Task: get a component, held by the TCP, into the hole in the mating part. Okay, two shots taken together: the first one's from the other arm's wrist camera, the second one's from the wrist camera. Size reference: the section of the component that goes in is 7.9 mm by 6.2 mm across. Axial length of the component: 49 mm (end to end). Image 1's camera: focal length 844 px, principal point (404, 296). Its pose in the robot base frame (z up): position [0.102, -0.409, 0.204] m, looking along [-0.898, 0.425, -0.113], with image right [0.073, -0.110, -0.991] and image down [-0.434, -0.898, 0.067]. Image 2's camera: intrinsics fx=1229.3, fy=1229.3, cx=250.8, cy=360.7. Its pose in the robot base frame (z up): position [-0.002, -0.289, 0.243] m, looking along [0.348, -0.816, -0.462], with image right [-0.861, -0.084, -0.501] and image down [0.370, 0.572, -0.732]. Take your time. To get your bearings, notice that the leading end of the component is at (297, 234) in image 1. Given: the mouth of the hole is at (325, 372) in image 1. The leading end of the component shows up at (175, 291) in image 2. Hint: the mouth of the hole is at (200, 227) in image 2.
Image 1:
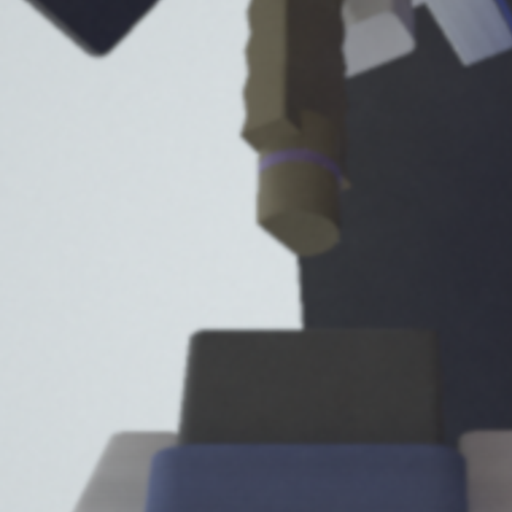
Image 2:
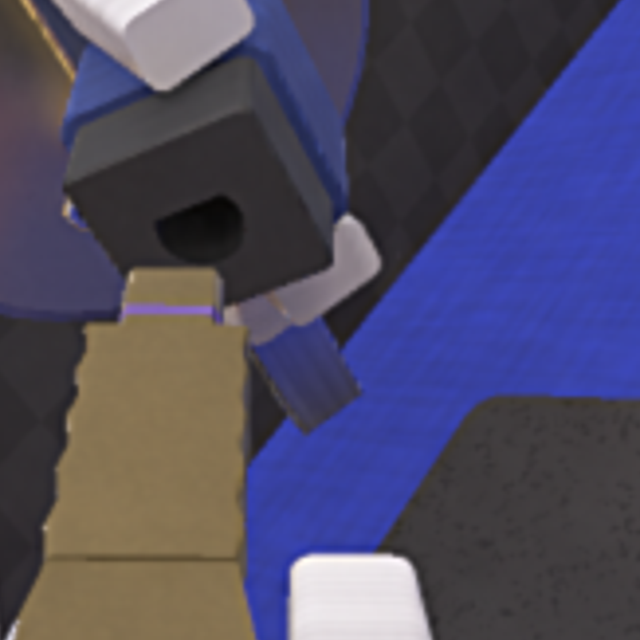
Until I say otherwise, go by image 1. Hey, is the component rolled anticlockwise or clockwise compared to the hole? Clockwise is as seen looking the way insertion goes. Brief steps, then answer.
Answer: Across its tip, its midline runs from (268, 244) to (326, 224)
Matched to the hole, that would run from (262, 236) to (331, 233)
So it's rolled about 27° clockwise
=> Clockwise
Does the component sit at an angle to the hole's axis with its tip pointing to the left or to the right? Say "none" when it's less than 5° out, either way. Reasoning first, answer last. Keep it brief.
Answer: Tip at (297, 234)
20 mm back along its center line: (298, 67)
If it were straight, that would be at (308, 61)
The difference has a component of 9.5 px to the left
At about 10.04 px/mm, that's 9.5 / 10.04 = 0.9 mm
Its tail end leans asin(0.9 / 20) = 3° that way, so its tip points to the right
=> none
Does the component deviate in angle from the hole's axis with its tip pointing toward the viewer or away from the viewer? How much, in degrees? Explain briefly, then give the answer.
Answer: Tip at (297, 234)
20 mm back along its center line: (298, 67)
If it were straight, that would be at (308, 61)
The difference has a component of 7.1 px away from the viewer
At about 6.74 px/mm, that's 7.1 / 6.74 = 1.1 mm
Its tail end leans asin(1.1 / 20) = 3° that way, so its tip points toward the viewer
=> 3° toward
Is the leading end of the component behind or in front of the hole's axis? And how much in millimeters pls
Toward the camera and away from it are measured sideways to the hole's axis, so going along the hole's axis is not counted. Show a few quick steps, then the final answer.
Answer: Image 1: tip at (297, 234), hole at (325, 372)
Image 2: tip at (175, 291), hole at (200, 227)
Let g be the gap along the axis, d the offset away from image 1's camera, and s the offset to the right in image 1
s ≈ -3.0 mm
In image 1 it looks 12.2 mm out along the axis: 0.94 g - 0.35 d - 0.01 s = 12.2
In image 2 it looks -1.5 mm across the axis (right is positive): 0.77 d + 0.64 s = -1.5
Solving: g = 13.1 mm, d = 0.5 mm
=> 0.5 mm behind
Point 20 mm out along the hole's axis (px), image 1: (333, 170)
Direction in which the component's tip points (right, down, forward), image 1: [0.05, 0.88, -0.48]
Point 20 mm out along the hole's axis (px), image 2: (185, 375)
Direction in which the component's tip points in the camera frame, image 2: [0.01, -0.60, 0.80]
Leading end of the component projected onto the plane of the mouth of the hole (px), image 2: (186, 200)
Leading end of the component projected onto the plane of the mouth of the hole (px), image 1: (288, 373)
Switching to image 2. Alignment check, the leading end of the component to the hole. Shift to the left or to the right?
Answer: Right
